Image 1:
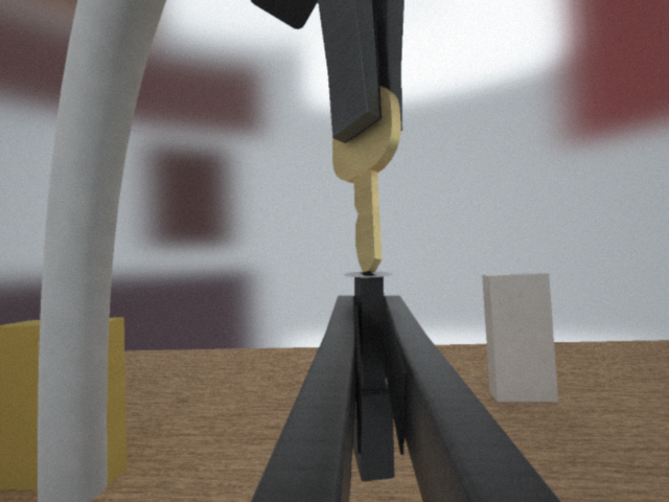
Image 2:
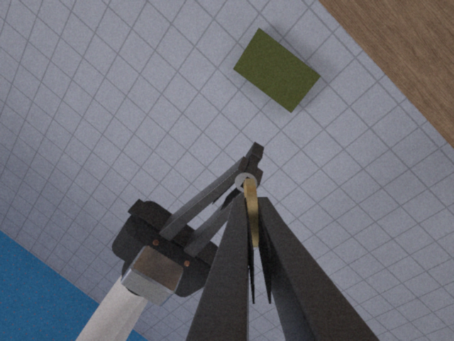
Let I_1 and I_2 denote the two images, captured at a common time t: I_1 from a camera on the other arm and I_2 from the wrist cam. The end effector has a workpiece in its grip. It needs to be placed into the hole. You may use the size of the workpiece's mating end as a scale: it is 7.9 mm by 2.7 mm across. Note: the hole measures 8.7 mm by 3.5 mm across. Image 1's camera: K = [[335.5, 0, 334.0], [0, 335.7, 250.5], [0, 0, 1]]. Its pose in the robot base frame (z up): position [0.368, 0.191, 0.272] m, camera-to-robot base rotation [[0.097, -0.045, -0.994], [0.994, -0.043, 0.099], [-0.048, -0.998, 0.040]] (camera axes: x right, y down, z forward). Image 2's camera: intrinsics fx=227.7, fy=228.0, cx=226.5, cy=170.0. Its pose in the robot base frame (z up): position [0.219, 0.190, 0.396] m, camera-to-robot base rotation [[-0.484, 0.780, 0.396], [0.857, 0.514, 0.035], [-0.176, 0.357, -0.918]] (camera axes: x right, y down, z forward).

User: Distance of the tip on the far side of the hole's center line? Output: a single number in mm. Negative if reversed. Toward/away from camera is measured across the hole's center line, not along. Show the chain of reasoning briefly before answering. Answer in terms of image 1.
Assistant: Image 1: tip at [368, 271], hole at [367, 274]
Image 2: tip at [245, 183], hole at [245, 182]
Let g be the gap along the axis, d the offset away from image 1's camera, and s the offset to the right in image 1
s ≈ 0.3 mm
In image 1 it looks 0.6 mm out along the axis: 0.99 g + 0.12 d = 0.6
In image 2 it looks 0.6 mm out along the axis: 0.5 g - 0.77 d + 0.41 s = 0.6
Solving: g = 0.6 mm, d = -0.2 mm
Answer: -0.2

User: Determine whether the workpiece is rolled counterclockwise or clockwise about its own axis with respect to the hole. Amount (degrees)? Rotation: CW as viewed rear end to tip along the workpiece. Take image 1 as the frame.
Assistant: 33° counterclockwise

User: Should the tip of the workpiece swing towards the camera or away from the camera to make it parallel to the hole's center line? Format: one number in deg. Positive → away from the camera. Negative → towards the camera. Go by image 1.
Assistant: 17
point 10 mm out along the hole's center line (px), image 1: [367, 238]
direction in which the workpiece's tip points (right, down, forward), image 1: [0.02, 0.97, -0.24]
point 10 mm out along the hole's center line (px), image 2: [243, 191]
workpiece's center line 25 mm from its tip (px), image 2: [248, 197]
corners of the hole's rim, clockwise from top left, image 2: [247, 176], [252, 179], [244, 189], [239, 186]
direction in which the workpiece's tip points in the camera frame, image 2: [0.03, -0.22, 0.98]
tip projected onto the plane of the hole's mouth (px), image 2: [246, 183]
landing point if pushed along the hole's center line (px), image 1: [368, 274]

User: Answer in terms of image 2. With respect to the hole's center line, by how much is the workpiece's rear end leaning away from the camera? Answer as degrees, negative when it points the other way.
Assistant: -15

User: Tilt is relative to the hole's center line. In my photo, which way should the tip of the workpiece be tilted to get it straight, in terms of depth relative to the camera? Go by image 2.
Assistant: Toward the camera
